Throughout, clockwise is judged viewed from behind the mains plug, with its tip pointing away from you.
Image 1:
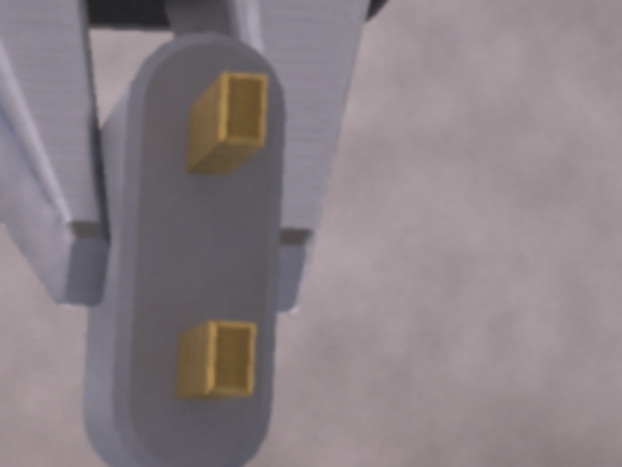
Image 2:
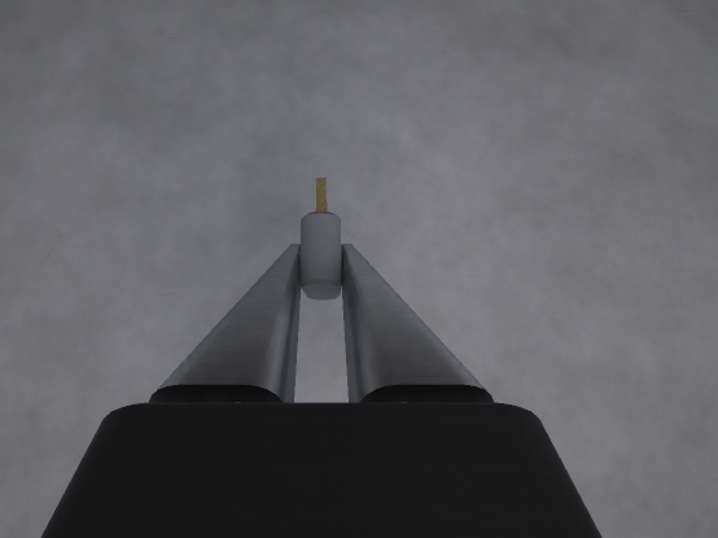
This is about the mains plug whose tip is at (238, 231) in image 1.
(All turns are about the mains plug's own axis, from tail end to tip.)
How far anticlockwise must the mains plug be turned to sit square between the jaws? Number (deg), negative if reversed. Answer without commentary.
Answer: -2
